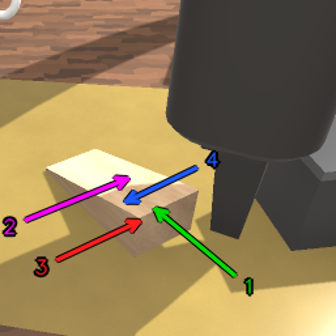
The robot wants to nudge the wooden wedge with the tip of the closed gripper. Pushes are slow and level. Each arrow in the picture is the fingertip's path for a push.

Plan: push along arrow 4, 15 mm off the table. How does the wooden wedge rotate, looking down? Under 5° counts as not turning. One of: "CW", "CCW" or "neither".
CW
